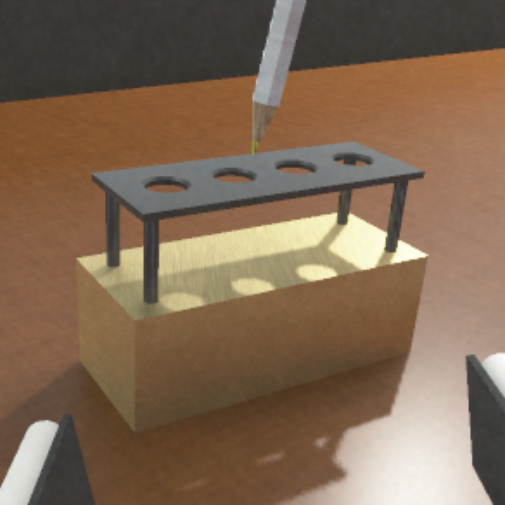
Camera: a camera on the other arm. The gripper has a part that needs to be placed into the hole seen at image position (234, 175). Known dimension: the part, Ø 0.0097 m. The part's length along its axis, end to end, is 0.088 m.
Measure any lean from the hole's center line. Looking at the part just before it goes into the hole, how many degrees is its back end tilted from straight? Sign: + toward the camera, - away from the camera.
-4°
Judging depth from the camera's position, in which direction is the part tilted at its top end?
Away from the camera's position
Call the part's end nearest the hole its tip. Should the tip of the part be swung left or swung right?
It should be swung right.
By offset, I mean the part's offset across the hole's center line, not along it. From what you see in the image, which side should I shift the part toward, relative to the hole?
The left
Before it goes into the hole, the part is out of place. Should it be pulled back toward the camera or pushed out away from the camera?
Pushed out
